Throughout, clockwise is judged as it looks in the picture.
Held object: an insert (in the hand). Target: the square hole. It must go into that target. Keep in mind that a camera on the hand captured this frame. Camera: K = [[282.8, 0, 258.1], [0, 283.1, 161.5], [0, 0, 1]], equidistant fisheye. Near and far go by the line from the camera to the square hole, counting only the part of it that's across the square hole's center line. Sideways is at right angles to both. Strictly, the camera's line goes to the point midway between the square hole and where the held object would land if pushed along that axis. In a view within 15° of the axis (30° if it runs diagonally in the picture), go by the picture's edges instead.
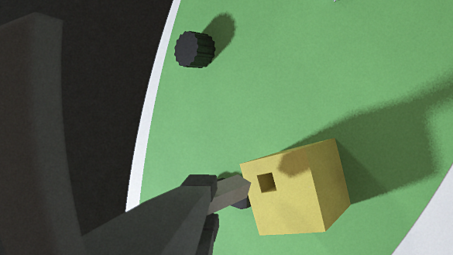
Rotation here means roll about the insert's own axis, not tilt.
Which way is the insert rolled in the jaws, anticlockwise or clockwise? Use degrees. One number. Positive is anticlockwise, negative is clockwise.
-18.8
